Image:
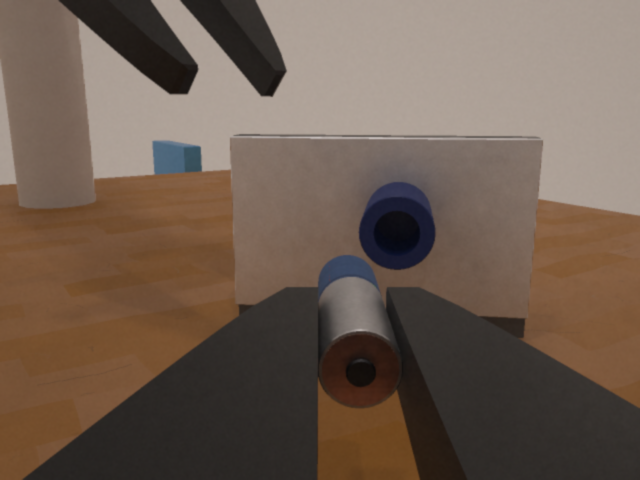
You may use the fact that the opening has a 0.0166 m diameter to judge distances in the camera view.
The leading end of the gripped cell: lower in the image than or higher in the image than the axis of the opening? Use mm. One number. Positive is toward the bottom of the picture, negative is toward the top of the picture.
-2.2
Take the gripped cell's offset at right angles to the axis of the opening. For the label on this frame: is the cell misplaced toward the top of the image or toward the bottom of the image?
Top
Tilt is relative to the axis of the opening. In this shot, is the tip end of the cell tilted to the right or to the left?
It's tilted to the left.
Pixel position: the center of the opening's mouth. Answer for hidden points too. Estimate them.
[396, 233]
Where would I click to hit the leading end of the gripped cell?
[346, 282]
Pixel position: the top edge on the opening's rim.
[397, 210]
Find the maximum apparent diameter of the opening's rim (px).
47 px
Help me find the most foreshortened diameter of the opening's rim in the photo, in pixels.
45 px
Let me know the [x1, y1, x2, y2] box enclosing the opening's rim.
[373, 210, 420, 255]
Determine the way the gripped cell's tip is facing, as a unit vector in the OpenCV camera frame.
[0.00, -0.23, 0.97]
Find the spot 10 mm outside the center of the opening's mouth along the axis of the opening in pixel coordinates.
[396, 239]
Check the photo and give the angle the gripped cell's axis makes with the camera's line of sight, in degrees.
17.2°
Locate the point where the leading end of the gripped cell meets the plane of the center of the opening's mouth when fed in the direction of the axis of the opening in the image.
[365, 226]
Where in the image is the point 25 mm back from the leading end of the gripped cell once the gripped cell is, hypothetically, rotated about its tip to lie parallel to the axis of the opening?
[334, 318]
